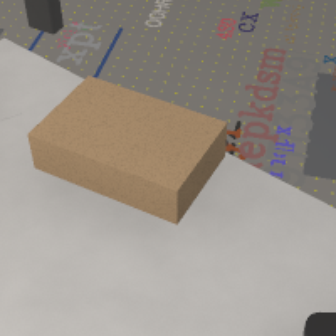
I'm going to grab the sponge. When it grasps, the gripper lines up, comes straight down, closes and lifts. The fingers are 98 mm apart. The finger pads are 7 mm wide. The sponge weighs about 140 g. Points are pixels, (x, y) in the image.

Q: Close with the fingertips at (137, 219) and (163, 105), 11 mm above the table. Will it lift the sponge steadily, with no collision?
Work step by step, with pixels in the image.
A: Way in: clear.
The fingers overlap it by 17 mm from their tips.
Width at the pads: 63 mm
Once gripped, the pads press on it head-on.
Weight: about 140 g
Center of mass: (130, 145), 15 mm horizontally from the middle of where it's gripped
The pads can hold that.
Answer: Yes
